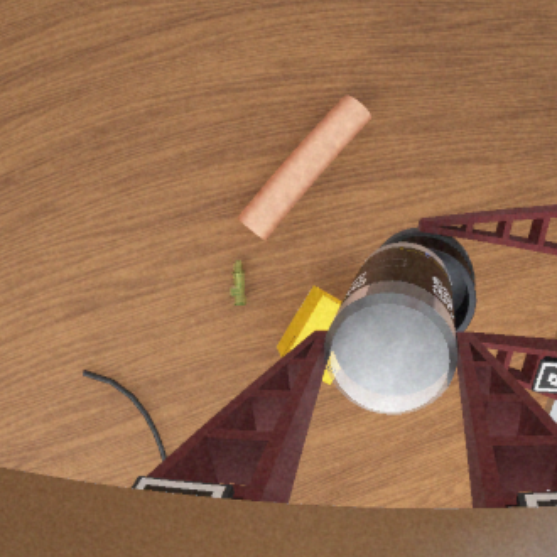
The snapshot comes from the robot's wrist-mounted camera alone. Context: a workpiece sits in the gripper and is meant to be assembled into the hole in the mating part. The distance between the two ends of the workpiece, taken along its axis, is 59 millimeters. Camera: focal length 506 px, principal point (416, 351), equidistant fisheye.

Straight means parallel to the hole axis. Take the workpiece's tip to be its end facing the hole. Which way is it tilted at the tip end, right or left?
right
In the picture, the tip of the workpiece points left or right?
right
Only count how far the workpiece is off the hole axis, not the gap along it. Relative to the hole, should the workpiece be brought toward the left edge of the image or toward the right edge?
It should be brought toward the right edge.
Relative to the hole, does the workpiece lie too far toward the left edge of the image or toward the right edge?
It lies too far toward the left edge.
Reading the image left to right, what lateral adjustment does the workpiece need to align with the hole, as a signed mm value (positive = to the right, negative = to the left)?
+6.6 mm
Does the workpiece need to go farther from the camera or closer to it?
Farther from the camera, by 8.7 mm.
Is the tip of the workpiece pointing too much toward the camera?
No
